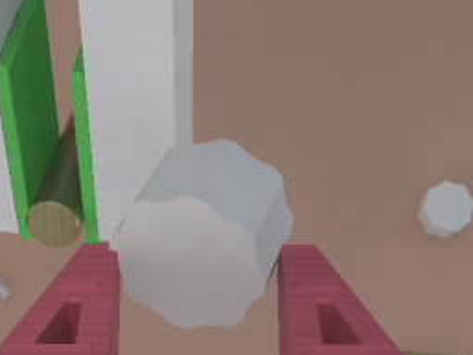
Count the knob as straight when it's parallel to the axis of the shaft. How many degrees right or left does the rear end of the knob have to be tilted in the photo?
11° right.

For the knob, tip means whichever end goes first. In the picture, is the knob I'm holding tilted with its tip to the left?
No

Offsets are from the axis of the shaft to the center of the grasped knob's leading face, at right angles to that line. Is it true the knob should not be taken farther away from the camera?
No

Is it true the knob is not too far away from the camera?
Yes

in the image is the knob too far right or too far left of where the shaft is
too far right
